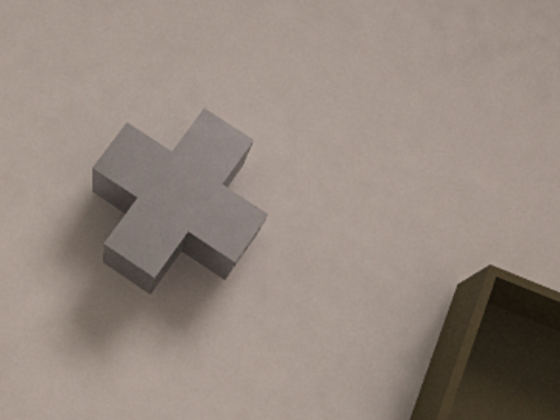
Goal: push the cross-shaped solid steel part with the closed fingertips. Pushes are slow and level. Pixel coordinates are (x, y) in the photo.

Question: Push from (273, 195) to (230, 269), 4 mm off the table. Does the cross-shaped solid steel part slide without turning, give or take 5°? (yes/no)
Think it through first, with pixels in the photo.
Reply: In the photo, it goes mostly down.
The center of mass is at (176, 202). Projected to the push's height, it's at (174, 210).
The push's line passes right of the center of mass.
Pushing down, right of the center of mass, turns it clockwise.
Answer: no
